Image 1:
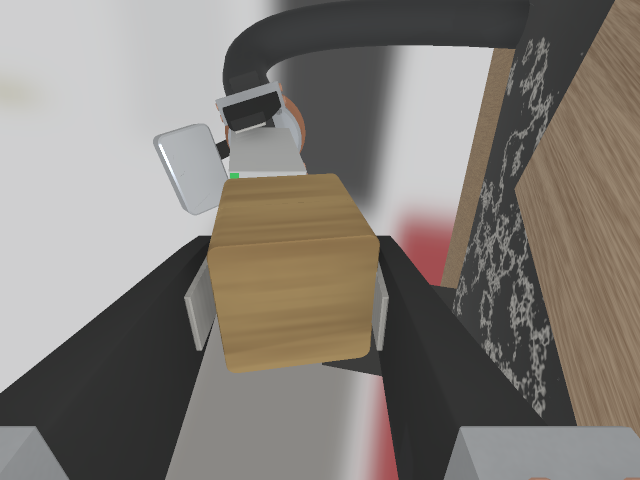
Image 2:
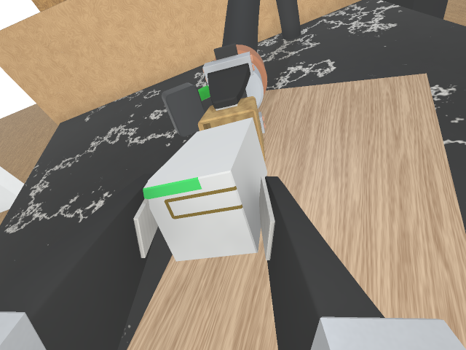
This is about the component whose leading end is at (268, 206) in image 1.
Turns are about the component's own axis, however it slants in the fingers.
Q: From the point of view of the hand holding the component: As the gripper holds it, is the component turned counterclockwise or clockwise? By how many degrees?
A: 18 deg counterclockwise
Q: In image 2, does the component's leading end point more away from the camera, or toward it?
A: away
